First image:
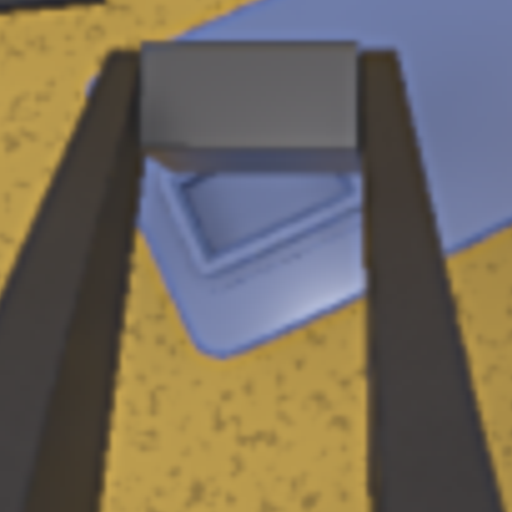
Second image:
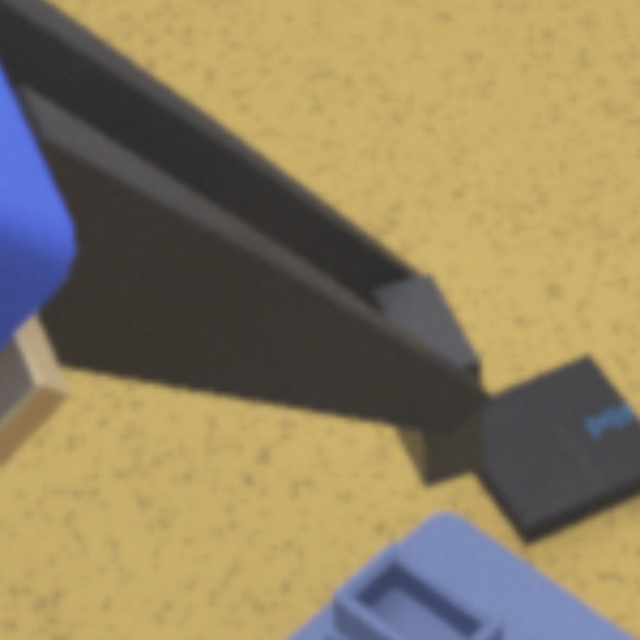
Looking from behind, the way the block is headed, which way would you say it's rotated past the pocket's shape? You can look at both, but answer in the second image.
Clockwise.
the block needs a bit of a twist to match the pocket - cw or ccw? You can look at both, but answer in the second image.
ccw
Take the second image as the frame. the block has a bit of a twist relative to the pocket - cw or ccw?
cw
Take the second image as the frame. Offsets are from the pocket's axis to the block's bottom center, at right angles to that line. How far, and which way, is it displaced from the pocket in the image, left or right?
2 mm right
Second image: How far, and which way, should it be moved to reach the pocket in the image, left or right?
2 mm left
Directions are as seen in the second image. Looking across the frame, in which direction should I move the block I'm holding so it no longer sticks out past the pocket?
To the left.
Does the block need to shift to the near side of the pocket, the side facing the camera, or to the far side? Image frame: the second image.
far
